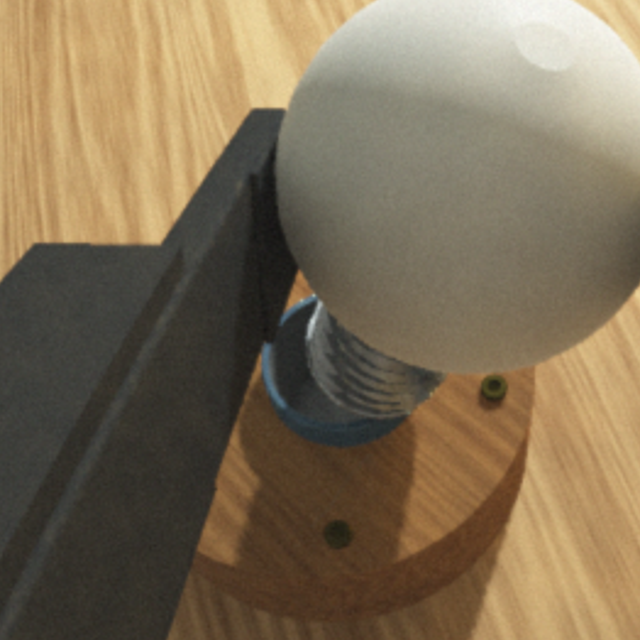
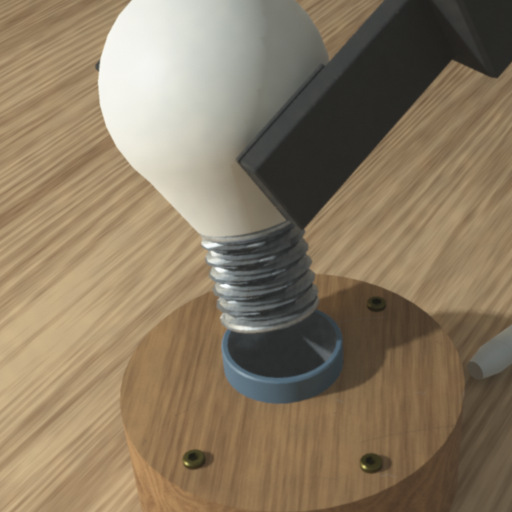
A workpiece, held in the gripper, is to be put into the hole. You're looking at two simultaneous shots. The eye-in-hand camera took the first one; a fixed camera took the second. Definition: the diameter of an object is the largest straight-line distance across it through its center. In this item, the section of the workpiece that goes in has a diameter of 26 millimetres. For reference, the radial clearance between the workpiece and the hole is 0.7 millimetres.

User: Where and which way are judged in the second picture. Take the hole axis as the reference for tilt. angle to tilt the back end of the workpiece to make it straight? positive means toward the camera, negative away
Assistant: +17°
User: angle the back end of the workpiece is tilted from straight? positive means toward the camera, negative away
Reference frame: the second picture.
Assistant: -17°
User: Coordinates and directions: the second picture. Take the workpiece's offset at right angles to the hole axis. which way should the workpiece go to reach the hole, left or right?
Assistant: right
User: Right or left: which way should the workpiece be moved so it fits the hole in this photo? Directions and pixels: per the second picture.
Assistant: right
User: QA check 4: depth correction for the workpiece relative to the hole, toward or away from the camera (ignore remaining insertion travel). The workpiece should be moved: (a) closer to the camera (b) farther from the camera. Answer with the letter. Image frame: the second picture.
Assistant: a
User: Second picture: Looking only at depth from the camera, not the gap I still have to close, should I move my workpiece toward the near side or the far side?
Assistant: Toward the near side.
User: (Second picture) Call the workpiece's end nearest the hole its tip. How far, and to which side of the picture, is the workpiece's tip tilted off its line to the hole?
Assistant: 8° to the right
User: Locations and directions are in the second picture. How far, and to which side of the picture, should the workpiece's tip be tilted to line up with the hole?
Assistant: 8° to the left
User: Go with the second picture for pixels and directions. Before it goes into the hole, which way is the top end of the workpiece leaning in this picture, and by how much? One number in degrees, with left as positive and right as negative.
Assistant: 8°
